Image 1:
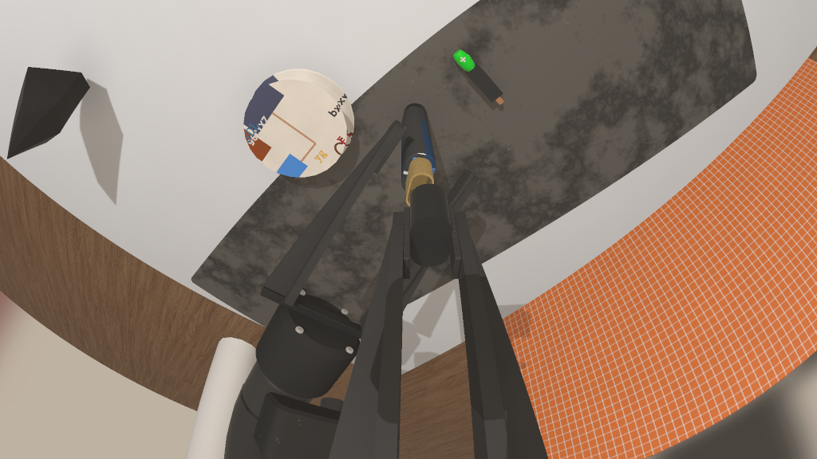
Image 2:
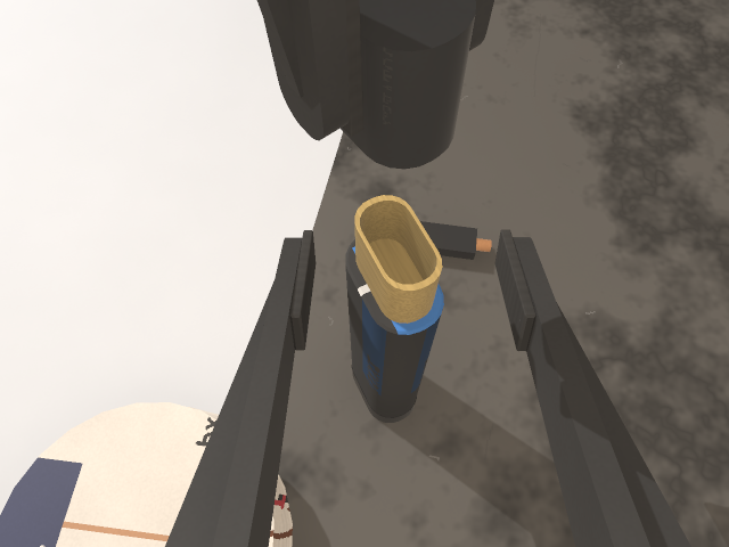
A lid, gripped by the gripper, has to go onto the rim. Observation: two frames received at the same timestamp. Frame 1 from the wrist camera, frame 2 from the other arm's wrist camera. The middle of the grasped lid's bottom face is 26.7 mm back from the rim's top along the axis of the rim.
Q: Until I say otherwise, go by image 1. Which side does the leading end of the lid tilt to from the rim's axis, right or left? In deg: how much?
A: right, 1.2 degrees
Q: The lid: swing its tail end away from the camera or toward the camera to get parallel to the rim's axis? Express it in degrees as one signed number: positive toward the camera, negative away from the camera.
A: -0.4
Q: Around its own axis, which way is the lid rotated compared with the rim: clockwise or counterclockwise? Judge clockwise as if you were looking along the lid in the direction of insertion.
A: counterclockwise
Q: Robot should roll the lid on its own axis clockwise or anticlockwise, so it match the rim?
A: clockwise
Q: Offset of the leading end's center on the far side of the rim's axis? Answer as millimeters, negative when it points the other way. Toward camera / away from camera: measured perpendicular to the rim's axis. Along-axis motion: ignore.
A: -8.6
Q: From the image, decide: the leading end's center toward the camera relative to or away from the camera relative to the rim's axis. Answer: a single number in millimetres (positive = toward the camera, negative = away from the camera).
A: +8.6
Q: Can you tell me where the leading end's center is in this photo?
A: (428, 208)
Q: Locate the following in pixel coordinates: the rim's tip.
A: (419, 191)
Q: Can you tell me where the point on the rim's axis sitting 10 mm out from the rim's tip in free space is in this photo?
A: (420, 202)
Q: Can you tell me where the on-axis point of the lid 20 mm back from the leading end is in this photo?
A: (430, 239)
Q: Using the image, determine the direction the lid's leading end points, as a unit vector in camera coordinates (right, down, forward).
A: [0.03, -0.65, 0.76]
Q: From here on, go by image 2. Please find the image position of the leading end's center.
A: (382, 109)
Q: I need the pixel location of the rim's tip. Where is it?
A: (397, 240)
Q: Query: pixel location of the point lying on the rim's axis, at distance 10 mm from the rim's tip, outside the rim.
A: (400, 212)
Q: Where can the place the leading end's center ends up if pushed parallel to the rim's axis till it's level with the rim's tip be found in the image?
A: (379, 204)
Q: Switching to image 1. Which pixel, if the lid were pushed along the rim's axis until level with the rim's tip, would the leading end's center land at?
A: (424, 176)
